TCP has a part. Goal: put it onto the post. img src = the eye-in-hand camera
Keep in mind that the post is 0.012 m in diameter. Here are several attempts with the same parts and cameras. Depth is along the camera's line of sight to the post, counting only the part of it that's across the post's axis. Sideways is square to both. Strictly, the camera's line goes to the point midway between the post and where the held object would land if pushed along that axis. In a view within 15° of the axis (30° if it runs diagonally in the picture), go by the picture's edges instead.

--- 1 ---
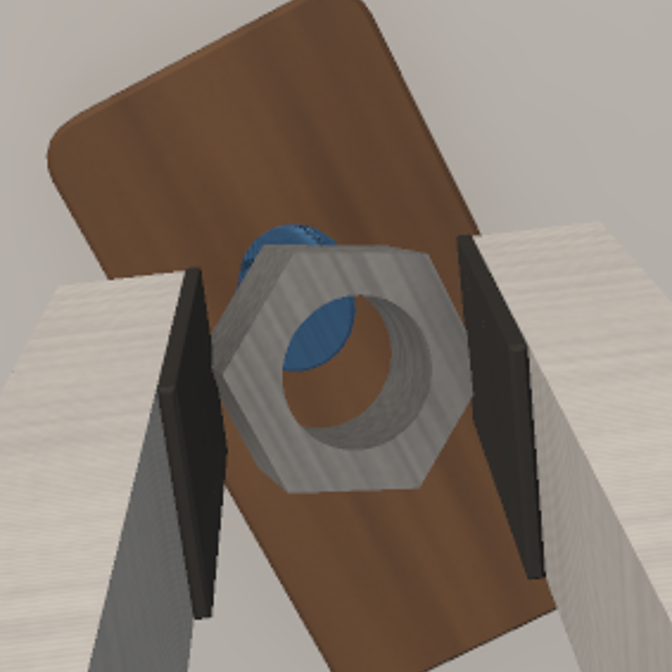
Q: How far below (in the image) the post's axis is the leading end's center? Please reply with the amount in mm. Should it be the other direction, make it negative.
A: +0.5

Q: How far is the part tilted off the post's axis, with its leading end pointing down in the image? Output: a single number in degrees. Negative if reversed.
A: +6.2

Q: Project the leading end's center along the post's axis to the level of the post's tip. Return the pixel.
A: (319, 318)

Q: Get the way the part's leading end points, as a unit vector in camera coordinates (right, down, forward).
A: [-0.29, -0.13, 0.95]

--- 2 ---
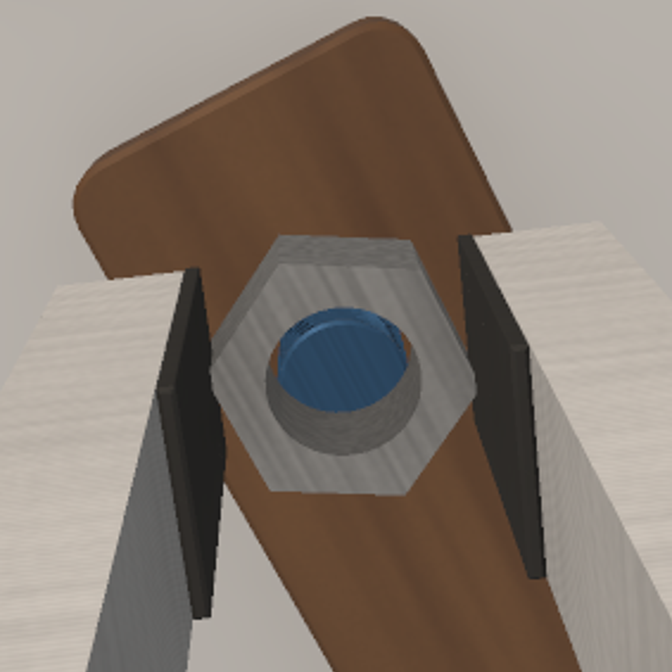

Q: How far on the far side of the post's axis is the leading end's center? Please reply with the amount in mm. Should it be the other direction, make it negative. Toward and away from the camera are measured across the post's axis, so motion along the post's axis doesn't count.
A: -4.1

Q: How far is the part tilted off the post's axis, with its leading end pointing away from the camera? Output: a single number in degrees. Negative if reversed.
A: -2.0

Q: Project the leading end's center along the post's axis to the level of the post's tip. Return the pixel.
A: (338, 339)

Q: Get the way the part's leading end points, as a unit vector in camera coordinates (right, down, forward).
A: [-0.04, -0.31, 0.95]

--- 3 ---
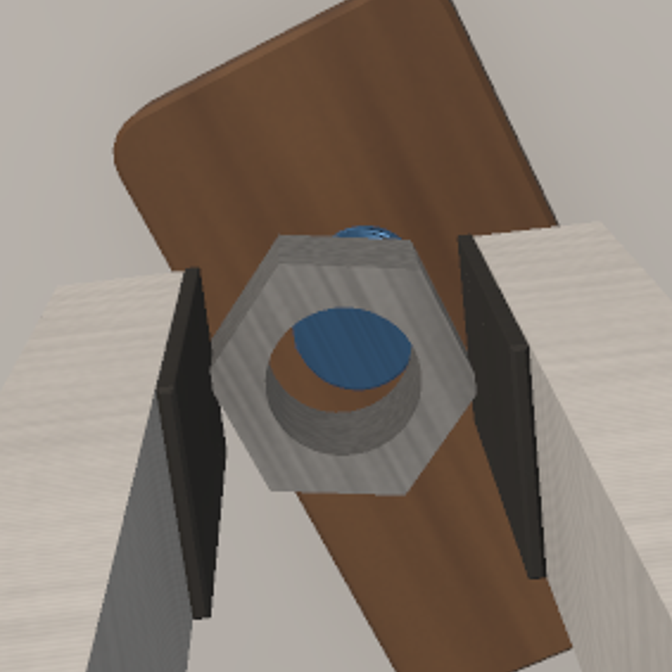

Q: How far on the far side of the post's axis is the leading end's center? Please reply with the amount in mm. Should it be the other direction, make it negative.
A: -1.1

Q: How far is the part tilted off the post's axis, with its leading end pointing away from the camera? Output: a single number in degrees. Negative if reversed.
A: +1.5

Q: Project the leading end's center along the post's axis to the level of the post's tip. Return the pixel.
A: (344, 318)

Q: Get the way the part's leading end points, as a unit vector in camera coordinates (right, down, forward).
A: [-0.04, -0.31, 0.95]

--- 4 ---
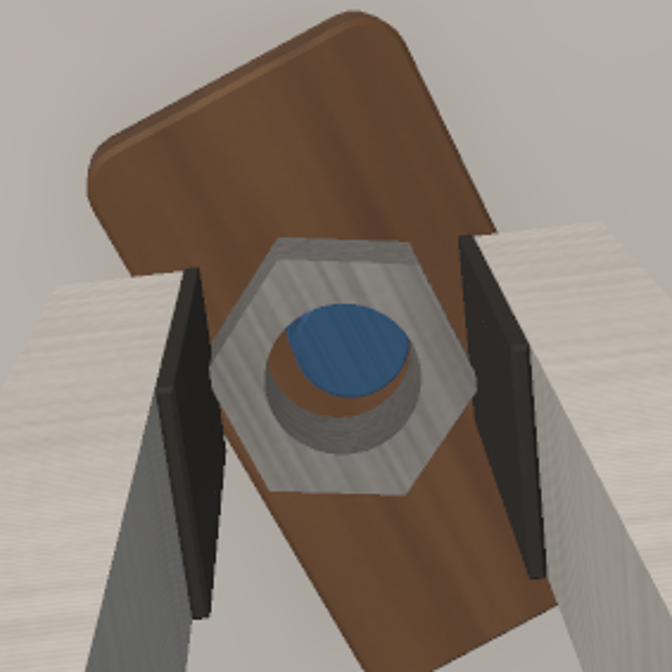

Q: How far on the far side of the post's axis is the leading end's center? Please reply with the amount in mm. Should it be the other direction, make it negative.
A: -6.4

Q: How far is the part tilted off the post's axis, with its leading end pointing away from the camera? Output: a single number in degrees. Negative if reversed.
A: +5.0

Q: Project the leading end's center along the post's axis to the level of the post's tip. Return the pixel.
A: (313, 294)

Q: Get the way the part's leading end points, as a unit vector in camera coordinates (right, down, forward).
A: [-0.04, -0.26, 0.97]

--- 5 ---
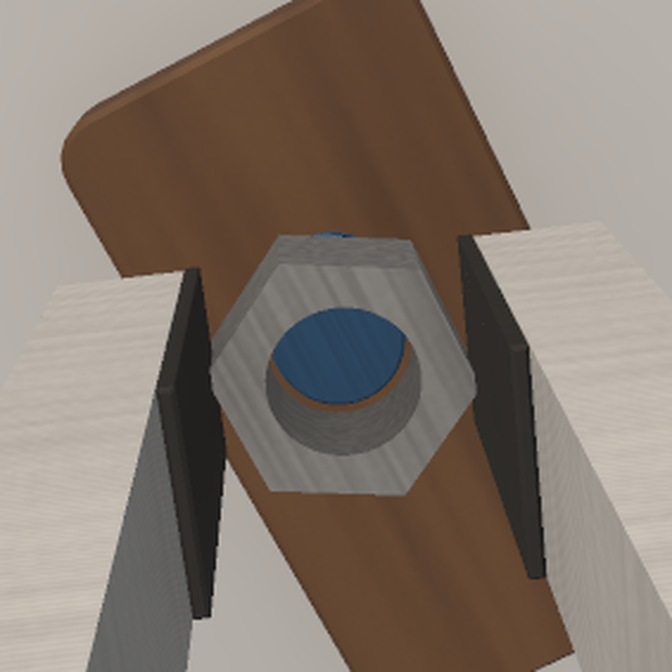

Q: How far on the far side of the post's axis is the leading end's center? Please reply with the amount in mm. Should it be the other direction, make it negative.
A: 0.0

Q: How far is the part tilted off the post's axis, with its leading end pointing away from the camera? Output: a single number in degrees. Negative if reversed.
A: 0.0

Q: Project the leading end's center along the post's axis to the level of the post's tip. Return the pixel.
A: (339, 343)

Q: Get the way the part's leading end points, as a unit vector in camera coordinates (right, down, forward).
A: [-0.04, -0.31, 0.95]

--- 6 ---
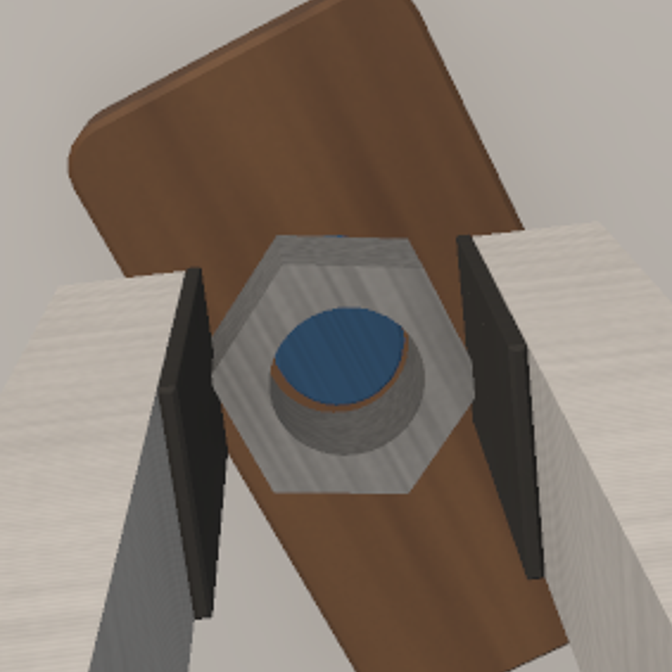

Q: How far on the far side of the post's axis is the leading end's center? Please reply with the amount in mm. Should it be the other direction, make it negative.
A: -1.4

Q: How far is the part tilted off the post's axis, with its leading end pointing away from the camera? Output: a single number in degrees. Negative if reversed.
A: +0.3

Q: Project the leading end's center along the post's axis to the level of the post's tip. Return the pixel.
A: (335, 331)

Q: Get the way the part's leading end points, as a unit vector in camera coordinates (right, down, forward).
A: [-0.09, -0.31, 0.95]

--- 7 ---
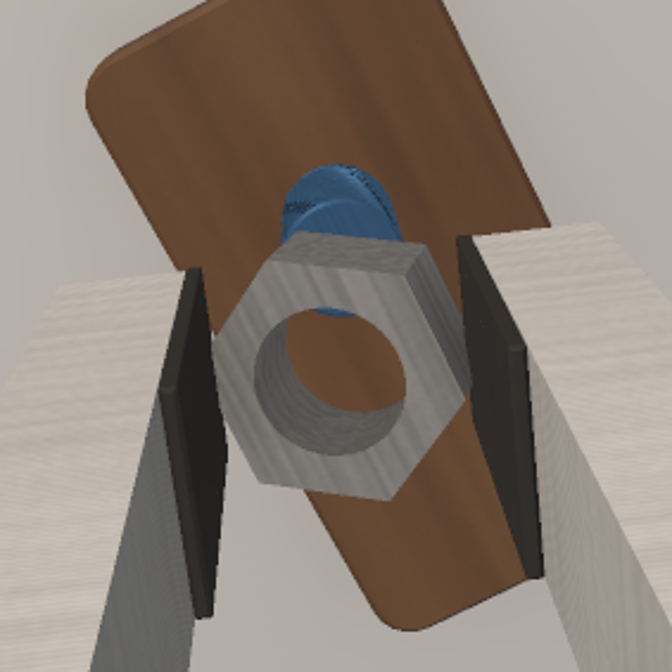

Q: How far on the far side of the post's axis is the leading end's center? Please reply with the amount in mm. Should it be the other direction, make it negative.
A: +4.1

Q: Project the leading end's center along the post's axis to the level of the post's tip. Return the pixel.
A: (349, 300)

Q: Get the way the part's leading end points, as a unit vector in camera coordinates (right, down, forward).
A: [0.22, -0.31, 0.92]

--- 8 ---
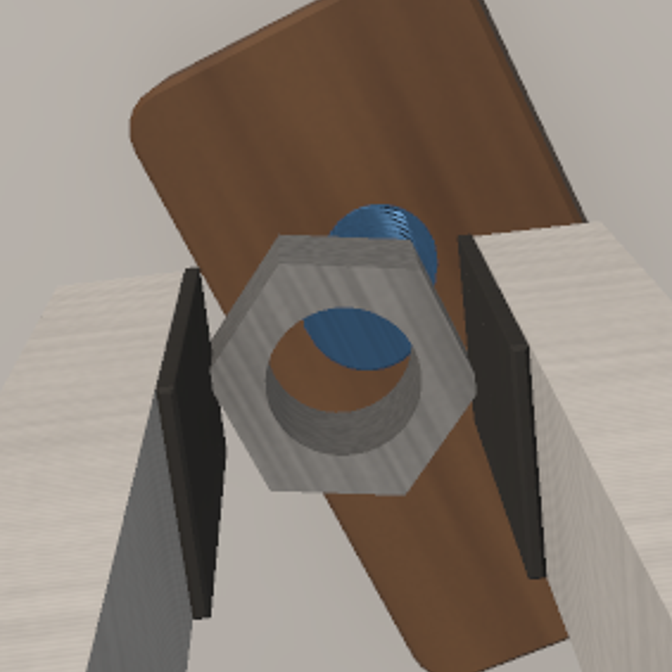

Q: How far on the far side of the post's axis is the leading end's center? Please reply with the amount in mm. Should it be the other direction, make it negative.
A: +0.8

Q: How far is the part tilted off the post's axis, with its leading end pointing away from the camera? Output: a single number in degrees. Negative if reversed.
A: +3.9

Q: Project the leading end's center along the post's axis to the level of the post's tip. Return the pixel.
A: (348, 316)

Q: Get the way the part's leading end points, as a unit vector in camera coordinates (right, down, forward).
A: [-0.04, -0.31, 0.95]
